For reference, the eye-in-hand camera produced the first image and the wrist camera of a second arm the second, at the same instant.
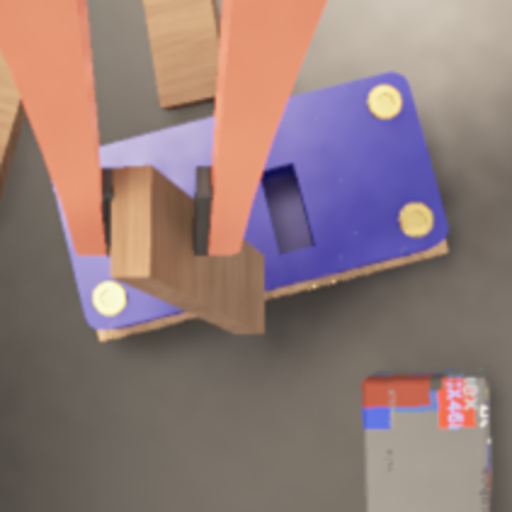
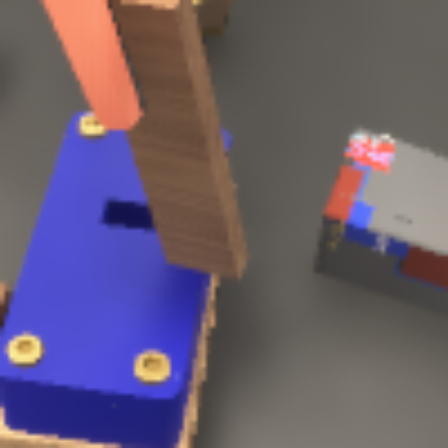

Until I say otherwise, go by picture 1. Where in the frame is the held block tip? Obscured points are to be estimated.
(250, 295)

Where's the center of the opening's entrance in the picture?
(286, 208)

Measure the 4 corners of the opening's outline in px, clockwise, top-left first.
(258, 171), (293, 162), (315, 245), (279, 254)

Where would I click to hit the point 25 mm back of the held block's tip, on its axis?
(216, 273)

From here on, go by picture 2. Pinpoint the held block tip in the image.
(207, 260)

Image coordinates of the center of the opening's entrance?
(143, 216)

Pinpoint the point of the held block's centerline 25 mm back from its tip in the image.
(185, 177)

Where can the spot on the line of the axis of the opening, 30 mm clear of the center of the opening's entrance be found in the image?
(142, 98)

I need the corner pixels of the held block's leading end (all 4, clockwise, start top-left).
(177, 240), (248, 257), (238, 280), (166, 263)

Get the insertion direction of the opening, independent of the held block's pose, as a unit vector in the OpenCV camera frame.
[-0.01, 0.56, 0.83]

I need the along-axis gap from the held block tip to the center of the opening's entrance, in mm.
1.5 mm

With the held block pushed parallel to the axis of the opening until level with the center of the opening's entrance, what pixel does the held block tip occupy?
(207, 265)

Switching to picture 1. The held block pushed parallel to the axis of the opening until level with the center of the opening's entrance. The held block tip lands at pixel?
(251, 295)

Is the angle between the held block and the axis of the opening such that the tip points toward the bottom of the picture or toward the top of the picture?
down

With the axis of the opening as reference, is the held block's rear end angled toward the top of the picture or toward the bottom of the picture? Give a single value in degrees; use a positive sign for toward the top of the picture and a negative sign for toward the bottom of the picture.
6.9

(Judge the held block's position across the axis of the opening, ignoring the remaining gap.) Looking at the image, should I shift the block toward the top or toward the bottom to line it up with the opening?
Shift it toward the top of the image.

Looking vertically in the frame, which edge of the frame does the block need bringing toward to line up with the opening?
The top edge

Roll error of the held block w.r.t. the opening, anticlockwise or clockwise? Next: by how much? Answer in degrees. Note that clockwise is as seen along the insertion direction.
clockwise, 13.5°

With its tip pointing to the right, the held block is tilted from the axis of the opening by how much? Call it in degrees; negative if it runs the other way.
10.4

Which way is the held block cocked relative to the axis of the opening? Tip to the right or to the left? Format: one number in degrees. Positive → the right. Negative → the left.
10.4
